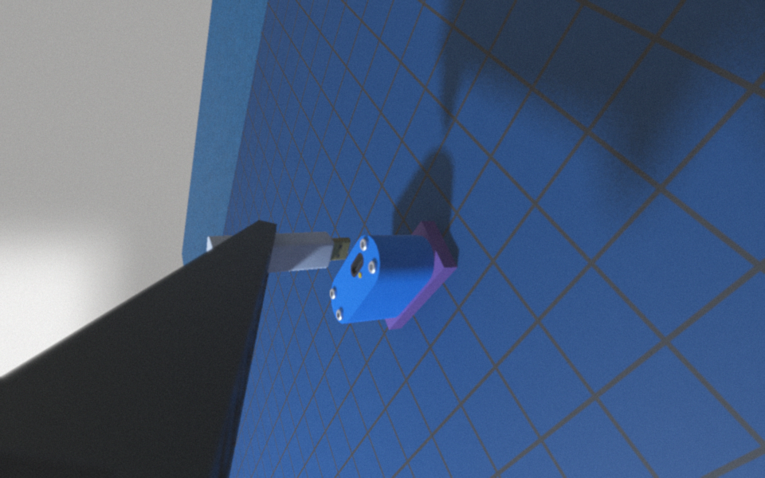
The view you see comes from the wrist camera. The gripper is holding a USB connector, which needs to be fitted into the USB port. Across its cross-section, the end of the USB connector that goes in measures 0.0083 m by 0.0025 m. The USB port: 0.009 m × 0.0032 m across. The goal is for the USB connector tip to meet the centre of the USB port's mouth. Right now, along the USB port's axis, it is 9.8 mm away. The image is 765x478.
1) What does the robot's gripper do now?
Swing the USB connector's back end 3 deg toward the top of the picture, pivoting on its leading end. Turn it 18 deg clockwise, as seen from its back end. Move the USB connector 0.6 cm toward the bottom of the picture and 1.2 cm to the far side. Then guide it straight in.
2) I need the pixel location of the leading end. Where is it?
(347, 248)
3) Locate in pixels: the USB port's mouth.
(357, 265)
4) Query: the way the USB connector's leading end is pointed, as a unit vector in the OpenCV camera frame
[0.85, -0.05, 0.52]
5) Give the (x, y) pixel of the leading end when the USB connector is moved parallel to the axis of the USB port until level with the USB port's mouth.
(373, 248)
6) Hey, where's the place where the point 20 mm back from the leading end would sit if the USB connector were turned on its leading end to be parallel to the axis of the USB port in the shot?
(287, 249)
